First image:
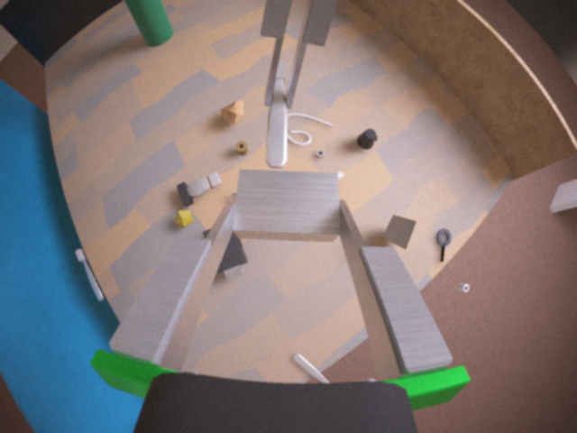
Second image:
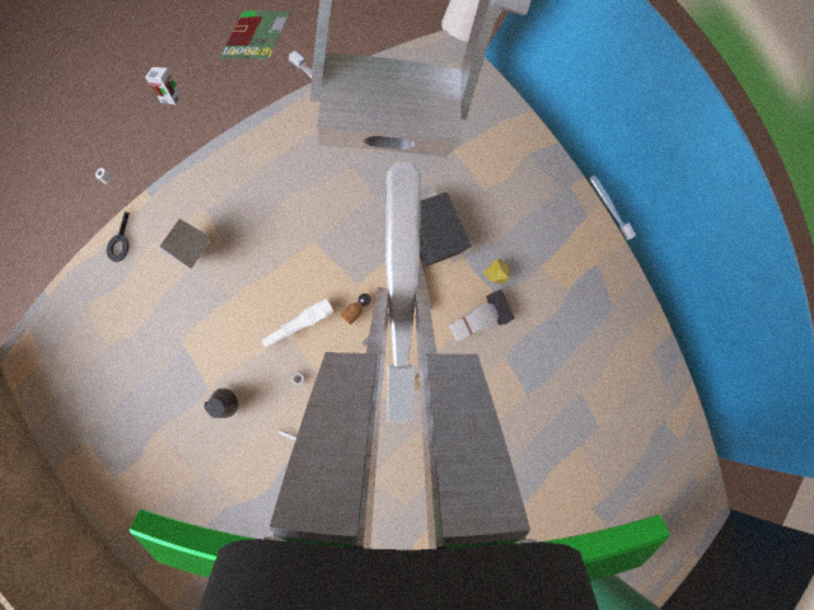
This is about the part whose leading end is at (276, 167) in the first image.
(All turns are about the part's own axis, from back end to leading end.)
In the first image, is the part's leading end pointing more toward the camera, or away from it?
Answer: toward
